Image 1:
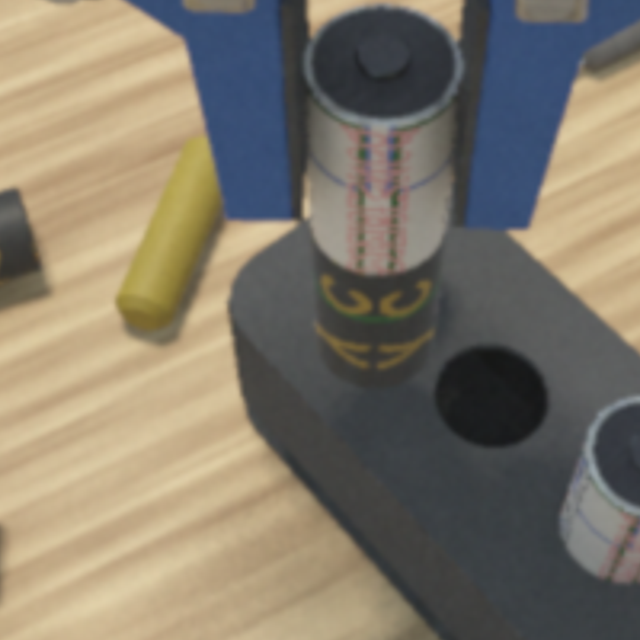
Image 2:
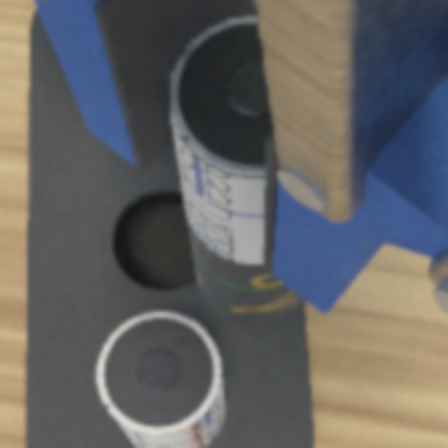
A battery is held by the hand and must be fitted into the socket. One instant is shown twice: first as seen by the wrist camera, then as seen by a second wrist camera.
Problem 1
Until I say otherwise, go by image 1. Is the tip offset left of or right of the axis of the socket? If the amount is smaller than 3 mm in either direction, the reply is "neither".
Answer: Left
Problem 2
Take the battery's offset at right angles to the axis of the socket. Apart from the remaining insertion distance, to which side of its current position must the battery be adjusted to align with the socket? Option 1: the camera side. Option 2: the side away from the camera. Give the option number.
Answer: 2
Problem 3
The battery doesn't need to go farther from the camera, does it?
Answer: Yes, it does.
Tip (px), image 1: [374, 336]
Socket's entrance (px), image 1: [491, 394]
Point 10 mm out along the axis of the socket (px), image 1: [497, 366]
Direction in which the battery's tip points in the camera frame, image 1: [-0.02, 0.57, 0.82]
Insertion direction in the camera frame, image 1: [-0.02, 0.57, 0.82]
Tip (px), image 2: [254, 269]
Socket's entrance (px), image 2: [165, 239]
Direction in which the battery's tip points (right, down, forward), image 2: [-0.02, 0.34, 0.94]
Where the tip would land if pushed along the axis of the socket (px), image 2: [254, 302]
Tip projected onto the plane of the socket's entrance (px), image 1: [372, 396]
